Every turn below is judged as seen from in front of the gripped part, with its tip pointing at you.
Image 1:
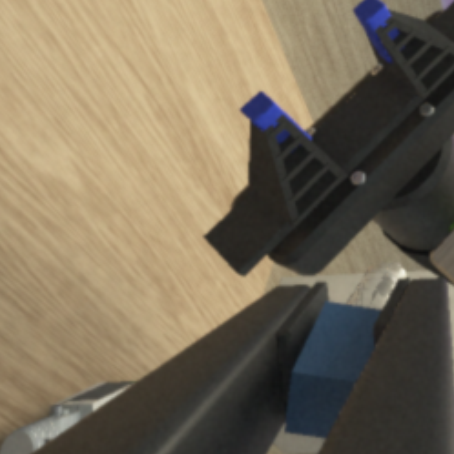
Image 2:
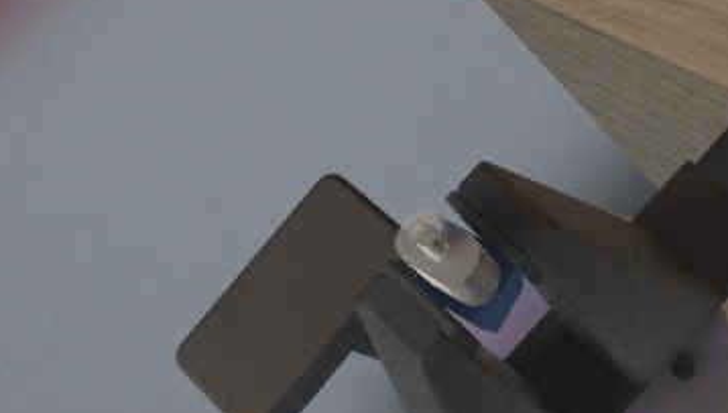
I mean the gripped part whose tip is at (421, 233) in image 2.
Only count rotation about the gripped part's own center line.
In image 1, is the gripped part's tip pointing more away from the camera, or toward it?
away
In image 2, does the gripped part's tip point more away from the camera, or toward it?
toward
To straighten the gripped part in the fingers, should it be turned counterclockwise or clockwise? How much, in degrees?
clockwise, 12.7°
